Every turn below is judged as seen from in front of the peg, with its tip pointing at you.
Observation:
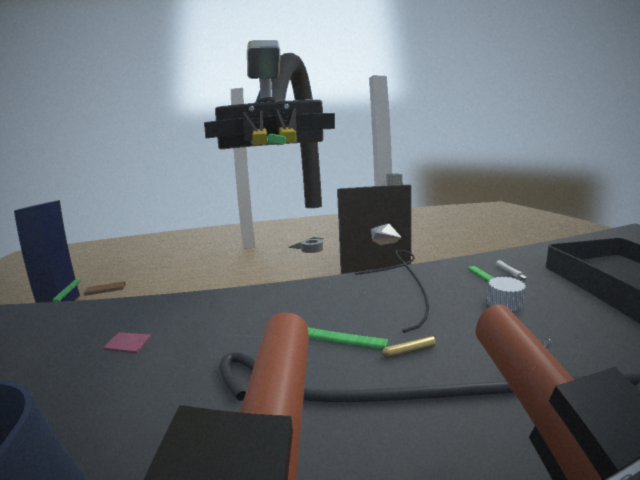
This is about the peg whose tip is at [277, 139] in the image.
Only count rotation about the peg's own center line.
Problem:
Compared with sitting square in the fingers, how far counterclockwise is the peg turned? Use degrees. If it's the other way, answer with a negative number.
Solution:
-15
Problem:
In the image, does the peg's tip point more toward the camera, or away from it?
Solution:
Toward
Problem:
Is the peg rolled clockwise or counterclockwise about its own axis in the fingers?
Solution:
Clockwise
